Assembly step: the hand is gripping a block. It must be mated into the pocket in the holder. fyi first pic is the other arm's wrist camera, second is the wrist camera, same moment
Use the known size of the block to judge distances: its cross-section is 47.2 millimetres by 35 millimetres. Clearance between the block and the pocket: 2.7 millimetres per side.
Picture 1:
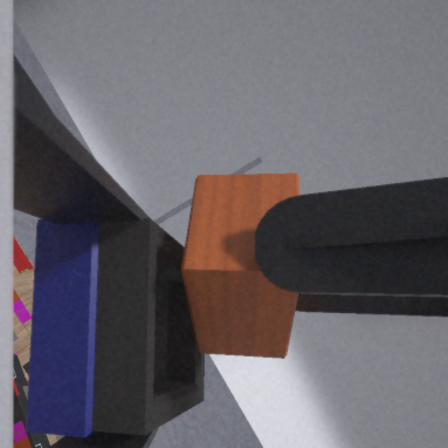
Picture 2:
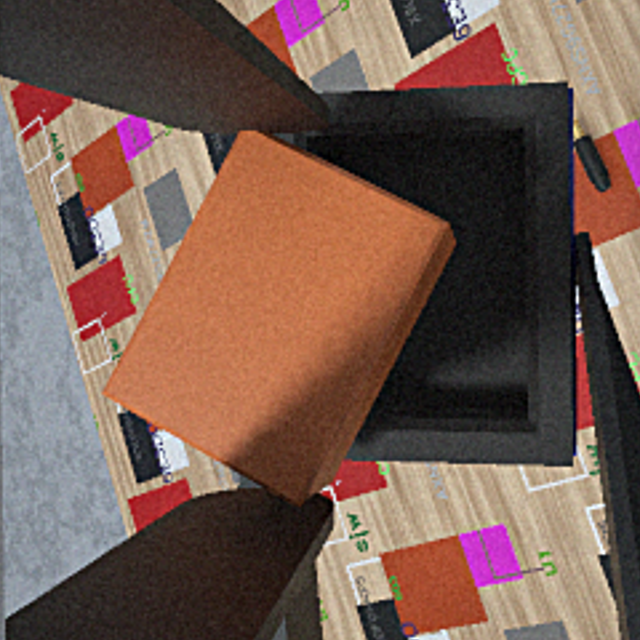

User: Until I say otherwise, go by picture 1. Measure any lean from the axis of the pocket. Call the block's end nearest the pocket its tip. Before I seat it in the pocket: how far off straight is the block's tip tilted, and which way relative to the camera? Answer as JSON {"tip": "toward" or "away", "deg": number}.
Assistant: {"tip": "toward", "deg": 6}
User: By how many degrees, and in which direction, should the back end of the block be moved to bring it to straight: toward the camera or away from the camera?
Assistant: 6°, toward the camera
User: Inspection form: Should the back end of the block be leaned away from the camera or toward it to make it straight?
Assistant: The back end should be leaned 6° toward the camera.
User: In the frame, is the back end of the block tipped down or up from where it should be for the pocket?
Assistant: down
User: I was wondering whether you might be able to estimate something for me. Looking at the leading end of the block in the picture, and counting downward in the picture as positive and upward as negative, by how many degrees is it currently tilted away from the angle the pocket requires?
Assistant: -3°
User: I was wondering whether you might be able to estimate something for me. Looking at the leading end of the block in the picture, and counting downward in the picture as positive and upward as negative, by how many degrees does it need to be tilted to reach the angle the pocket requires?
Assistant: +3°
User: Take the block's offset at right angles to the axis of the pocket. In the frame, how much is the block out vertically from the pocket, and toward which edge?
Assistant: 19 mm, toward the top edge
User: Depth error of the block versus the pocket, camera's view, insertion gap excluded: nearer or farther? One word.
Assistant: nearer
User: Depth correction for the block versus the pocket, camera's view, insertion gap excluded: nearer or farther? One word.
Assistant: farther
